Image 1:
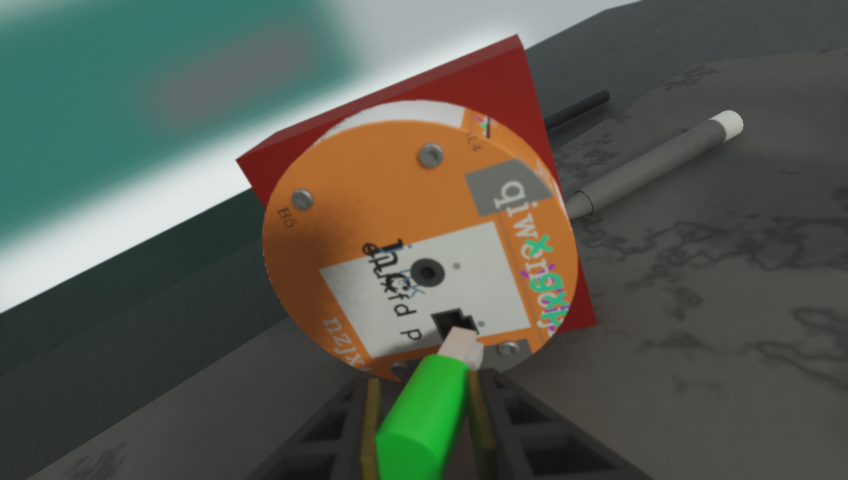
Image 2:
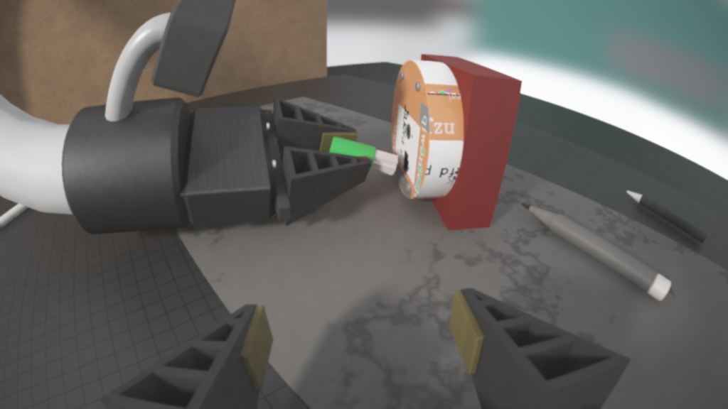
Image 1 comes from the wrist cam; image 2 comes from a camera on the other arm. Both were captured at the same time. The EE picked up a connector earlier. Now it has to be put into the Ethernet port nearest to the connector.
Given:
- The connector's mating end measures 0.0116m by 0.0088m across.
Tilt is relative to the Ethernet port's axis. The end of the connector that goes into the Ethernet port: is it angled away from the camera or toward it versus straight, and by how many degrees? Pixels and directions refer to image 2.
Toward the camera, 2°
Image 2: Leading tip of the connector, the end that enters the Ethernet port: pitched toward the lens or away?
Toward the lens
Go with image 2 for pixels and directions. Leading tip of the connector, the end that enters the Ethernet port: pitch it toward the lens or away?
Away
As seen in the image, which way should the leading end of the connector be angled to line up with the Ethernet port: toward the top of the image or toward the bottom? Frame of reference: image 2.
top
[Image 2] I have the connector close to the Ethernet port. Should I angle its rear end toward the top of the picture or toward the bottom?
Bottom
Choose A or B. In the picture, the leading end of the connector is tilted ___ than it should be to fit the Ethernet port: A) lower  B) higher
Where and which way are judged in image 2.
A
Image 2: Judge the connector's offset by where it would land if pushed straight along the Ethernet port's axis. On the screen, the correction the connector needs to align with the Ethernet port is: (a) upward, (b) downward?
(a) upward
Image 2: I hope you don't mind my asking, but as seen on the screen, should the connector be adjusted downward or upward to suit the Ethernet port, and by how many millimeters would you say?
Upward, 1.9 mm
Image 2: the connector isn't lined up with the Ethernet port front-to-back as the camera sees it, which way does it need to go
back, away from the camera
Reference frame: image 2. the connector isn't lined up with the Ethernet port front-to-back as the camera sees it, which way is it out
forward, toward the camera
